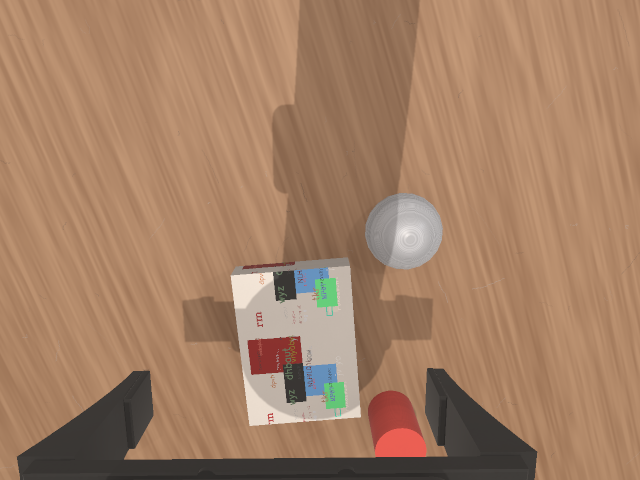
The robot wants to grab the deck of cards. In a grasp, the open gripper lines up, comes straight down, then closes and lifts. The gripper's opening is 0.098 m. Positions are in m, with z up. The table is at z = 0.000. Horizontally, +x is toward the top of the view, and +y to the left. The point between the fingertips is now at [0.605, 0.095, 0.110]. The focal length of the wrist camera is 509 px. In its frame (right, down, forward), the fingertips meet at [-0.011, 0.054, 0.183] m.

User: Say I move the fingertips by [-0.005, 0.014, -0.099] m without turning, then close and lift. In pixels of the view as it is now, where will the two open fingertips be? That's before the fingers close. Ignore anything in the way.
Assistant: [183, 308] and [361, 307]

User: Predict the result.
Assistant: It's held firmly, and lifts cleanly.
